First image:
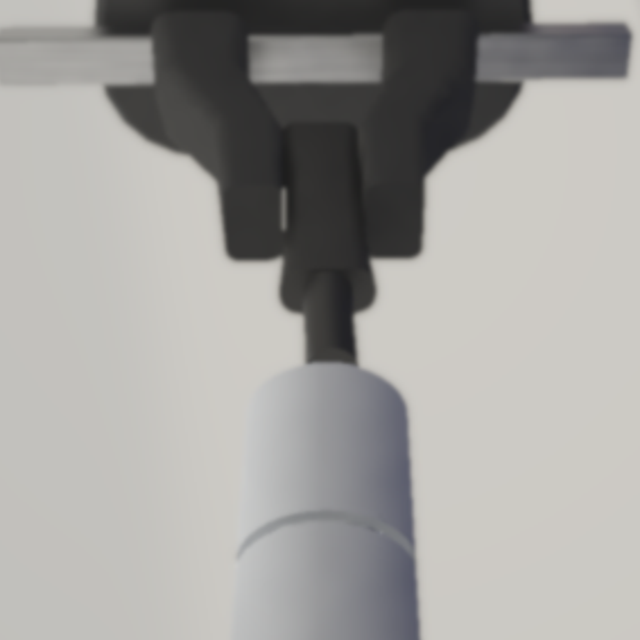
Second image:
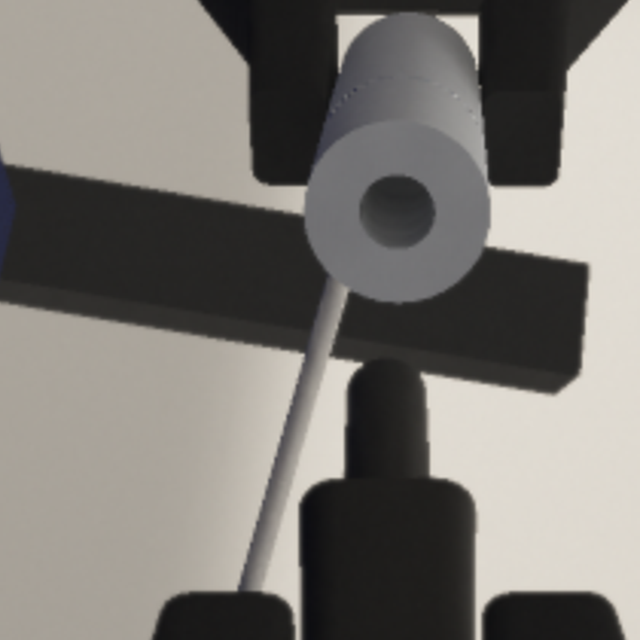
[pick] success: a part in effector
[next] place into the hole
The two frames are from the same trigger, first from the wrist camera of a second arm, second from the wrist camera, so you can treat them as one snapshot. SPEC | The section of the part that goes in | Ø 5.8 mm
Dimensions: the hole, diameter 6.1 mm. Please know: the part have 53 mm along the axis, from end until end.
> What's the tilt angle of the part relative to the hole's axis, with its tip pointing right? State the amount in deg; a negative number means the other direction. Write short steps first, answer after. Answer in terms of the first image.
Tip at x=331, y=369
50 mm back along its center line: x=320, y=150
If it were straight, that would be at x=333, y=93
The difference has a component of 12.7 px left
At about 7.22 px/mm, that's 12.7 / 7.22 = 1.8 mm
Its tail end leans asin(1.8 / 50) = 2° that way, so its tip points right
=> 2
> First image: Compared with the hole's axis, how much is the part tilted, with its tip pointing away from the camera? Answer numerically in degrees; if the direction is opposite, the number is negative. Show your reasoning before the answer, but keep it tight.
Tip at x=331, y=369
50 mm back along its center line: x=320, y=150
If it were straight, that would be at x=333, y=93
The difference has a component of 53.0 px farther from the camera
At about 5.77 px/mm, that's 53.0 / 5.77 = 9.2 mm
Its tail end leans asin(9.2 / 50) = 11° that way, so its tip points closer to the camera
=> -11
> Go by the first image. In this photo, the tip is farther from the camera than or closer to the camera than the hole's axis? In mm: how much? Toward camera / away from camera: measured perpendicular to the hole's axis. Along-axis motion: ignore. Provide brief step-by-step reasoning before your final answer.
The first image: tip at x=331, y=369, hole at x=327, y=417
The second image: tip at x=386, y=391, hole at x=397, y=212
Let g be the gap along the axis, d the offset away from the first image's camera, and s the offset to the right in the first image
s ≈ 0.4 mm
In the first image it looks 5.0 mm out along the axis: 0.77 g - 0.64 d = 5.0
In the second image it looks 12.8 mm out along the axis: 0.29 g + 0.95 d + 0.08 s = 12.8
Solving: g = 14.1 mm, d = 9.1 mm
=> farther, 9.1 mm
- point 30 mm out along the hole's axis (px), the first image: x=329, y=205
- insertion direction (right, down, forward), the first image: [0.00, 0.62, -0.79]
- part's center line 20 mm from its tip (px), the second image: x=387, y=576
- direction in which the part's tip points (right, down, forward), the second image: [0.01, -0.30, 0.95]
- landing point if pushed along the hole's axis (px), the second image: x=392, y=321
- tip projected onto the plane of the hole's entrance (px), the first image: x=331, y=479
